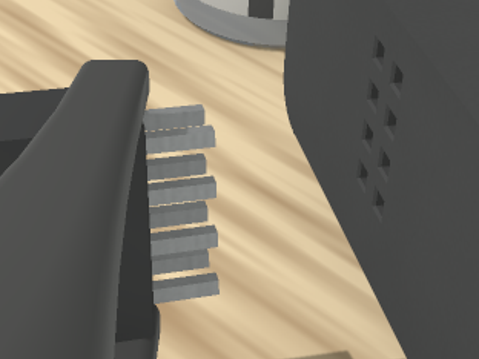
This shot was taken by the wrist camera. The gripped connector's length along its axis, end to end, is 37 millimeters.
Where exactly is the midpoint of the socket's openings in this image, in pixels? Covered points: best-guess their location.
(378, 129)
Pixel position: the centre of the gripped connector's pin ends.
(210, 199)
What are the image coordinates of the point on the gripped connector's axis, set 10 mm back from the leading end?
(142, 207)
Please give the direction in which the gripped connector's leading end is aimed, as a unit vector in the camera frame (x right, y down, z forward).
[0.96, -0.08, 0.27]
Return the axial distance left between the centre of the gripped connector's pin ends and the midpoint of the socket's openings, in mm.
29.3 mm
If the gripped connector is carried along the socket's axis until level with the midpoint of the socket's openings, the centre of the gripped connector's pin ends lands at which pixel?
(393, 177)
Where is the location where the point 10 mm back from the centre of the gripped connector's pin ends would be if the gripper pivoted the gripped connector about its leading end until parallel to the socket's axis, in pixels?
(143, 207)
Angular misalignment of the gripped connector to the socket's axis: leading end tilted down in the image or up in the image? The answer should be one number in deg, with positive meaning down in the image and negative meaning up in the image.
0
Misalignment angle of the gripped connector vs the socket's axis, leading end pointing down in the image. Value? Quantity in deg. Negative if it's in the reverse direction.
0
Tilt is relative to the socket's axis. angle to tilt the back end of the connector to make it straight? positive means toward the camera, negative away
+2°
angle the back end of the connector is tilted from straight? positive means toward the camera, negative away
-2°
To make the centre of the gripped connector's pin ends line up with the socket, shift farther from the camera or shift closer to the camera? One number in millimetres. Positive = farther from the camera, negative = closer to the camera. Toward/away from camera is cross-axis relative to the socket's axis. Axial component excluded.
4.6
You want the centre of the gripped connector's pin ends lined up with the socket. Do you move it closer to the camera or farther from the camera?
Farther
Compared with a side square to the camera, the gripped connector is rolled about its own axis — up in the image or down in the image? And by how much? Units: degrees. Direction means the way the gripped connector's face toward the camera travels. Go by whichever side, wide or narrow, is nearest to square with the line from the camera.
Down, 28 degrees
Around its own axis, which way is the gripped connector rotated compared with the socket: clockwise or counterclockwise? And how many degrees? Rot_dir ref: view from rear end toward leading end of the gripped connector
Counterclockwise, 11 degrees
